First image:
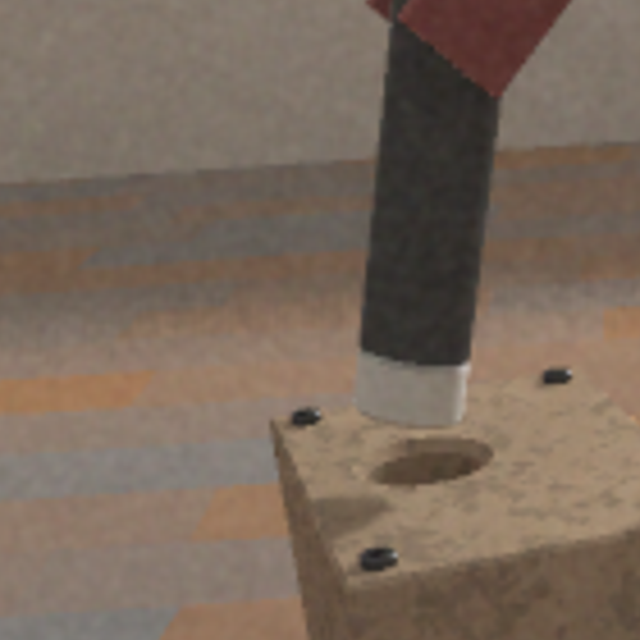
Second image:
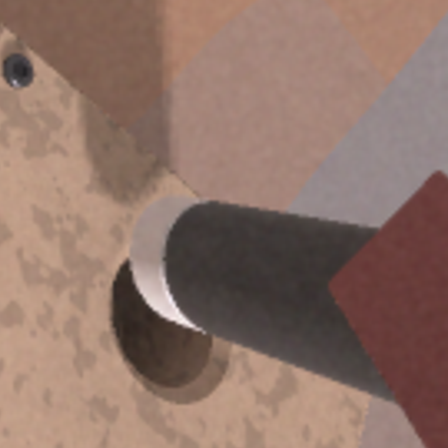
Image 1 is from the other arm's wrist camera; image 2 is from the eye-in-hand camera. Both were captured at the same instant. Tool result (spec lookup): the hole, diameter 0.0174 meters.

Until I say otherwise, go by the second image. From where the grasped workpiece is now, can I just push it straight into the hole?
Not yet. Swing the grasped workpiece's rear end 12 deg toward the top of the picture and 9 deg to the far side, pivoting on its leading end. Move the grasped workpiece 7.0 mm toward the bottom of the picture and 4.0 mm to the far side. Then push it straight in.
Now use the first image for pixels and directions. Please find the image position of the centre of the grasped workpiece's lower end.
(407, 416)
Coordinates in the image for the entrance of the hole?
(423, 460)
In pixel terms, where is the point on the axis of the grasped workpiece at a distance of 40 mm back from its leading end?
(439, 127)
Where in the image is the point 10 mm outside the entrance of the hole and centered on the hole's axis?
(414, 396)
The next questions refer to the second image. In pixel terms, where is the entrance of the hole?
(170, 315)
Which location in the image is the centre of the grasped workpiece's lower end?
(178, 256)
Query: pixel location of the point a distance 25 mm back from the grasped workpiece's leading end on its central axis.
(299, 289)
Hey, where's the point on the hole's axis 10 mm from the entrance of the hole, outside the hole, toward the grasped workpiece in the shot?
(217, 312)
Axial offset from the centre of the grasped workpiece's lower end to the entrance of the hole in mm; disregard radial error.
9.6 mm
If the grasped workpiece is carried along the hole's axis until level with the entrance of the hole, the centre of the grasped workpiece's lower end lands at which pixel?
(135, 262)
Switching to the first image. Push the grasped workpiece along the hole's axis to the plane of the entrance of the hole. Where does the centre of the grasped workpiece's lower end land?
(416, 479)
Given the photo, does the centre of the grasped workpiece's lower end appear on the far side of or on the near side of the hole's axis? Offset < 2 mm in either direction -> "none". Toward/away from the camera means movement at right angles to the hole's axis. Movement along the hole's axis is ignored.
Near side
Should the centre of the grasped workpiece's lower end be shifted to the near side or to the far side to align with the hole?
Far side
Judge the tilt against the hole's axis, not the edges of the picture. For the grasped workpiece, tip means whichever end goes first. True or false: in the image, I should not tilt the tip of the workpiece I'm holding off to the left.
True
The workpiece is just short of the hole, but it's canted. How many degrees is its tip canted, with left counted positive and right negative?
+14°
